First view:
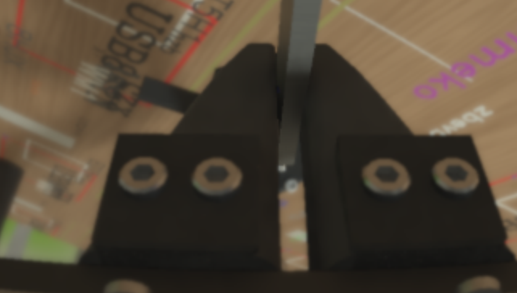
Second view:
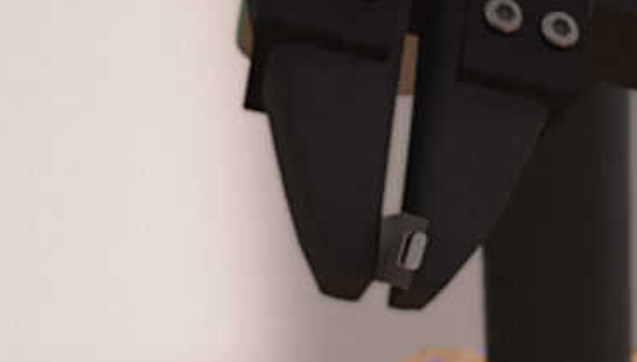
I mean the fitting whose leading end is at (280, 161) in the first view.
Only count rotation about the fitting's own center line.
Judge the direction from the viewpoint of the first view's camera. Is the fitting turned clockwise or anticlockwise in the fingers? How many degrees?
anticlockwise, 6°
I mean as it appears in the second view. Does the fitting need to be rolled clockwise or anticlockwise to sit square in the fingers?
anticlockwise
